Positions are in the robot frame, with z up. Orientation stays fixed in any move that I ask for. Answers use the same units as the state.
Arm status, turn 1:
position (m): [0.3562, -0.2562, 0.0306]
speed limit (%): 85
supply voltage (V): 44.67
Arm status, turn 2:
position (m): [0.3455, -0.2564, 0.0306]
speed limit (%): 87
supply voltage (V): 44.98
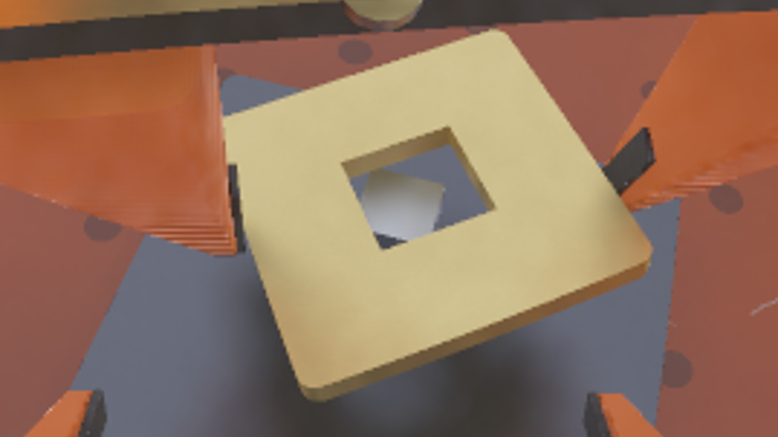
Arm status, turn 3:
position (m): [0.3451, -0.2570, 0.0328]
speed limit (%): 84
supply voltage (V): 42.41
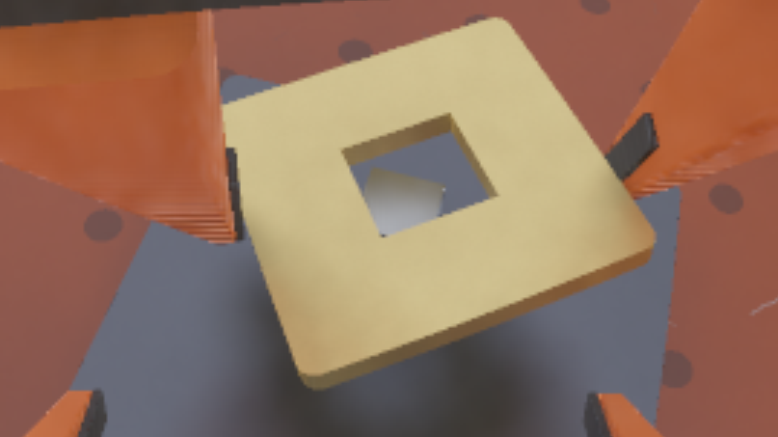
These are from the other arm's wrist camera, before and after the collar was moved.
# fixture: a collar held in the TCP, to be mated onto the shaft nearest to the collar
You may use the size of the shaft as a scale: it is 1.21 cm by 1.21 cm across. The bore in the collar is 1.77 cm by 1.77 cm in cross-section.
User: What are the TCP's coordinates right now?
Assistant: [0.3451, -0.2570, 0.0328]

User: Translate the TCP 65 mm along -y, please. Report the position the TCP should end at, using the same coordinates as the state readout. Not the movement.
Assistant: [0.3451, -0.3220, 0.0328]
